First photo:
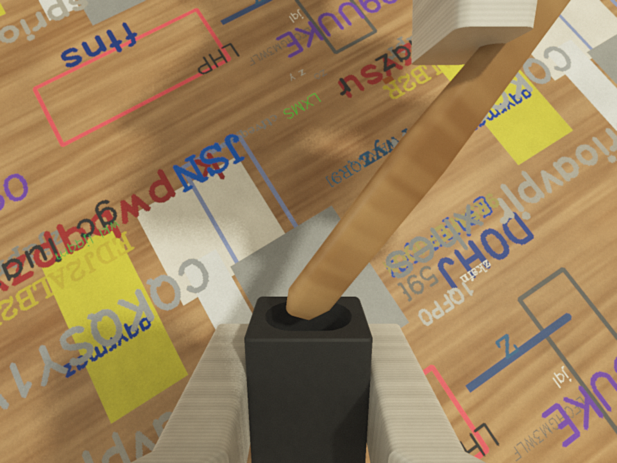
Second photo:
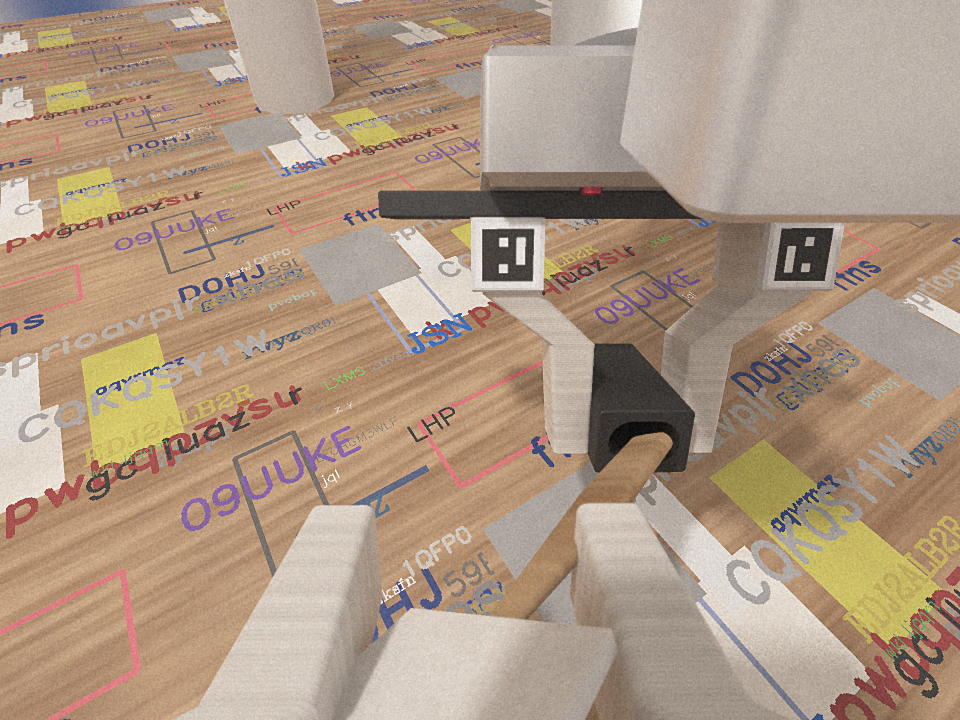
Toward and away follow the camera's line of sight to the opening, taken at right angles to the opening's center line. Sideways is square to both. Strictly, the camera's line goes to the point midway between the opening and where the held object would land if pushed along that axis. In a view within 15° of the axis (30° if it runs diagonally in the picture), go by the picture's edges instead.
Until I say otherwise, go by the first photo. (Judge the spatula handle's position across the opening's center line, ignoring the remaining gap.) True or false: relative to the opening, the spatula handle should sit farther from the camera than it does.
True
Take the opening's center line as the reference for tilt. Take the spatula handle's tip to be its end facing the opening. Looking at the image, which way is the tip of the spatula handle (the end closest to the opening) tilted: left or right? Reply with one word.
left
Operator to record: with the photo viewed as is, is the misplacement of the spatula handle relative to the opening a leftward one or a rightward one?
Leftward
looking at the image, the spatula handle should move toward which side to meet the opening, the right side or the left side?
the right side
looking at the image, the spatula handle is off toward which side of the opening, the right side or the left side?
the left side
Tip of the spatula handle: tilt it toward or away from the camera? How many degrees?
Toward, 8.5°
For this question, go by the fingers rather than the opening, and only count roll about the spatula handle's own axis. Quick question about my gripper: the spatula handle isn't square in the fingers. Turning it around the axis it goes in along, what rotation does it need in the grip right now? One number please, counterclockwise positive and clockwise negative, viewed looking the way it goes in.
-19.5°
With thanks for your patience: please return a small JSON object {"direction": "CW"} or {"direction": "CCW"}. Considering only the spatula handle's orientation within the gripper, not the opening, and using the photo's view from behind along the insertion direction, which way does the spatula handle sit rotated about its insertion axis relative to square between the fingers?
{"direction": "CCW"}
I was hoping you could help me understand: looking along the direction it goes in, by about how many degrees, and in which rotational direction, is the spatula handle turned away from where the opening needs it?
21.8° counterclockwise
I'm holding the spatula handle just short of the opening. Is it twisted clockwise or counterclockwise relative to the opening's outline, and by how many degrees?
Counterclockwise, 21.8 degrees.
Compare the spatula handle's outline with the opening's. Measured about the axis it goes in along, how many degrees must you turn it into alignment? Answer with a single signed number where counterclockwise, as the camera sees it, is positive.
-21.8 degrees
